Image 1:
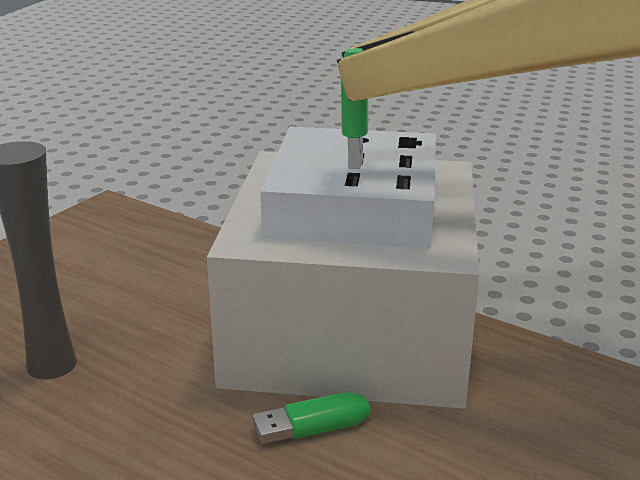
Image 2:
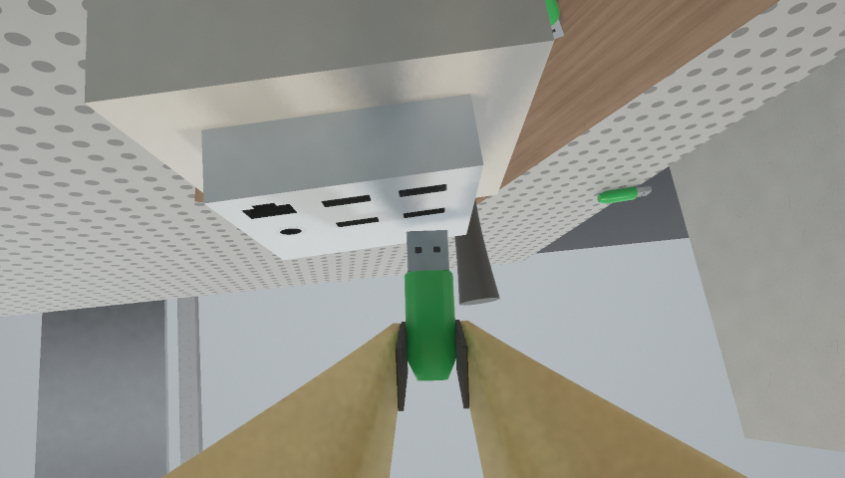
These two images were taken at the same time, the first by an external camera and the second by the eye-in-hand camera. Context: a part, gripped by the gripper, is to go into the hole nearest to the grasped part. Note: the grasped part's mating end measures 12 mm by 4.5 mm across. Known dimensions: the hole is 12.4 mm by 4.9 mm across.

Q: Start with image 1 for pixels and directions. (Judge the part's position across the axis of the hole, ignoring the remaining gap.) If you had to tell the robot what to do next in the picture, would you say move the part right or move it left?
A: I'd say move it left.
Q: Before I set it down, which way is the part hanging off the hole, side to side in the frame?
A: Right
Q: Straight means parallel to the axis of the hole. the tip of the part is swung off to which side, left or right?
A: right
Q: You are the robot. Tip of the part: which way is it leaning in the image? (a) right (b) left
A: a
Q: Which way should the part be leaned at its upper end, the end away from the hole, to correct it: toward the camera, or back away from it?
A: Toward the camera
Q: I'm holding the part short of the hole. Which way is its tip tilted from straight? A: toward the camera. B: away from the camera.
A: A
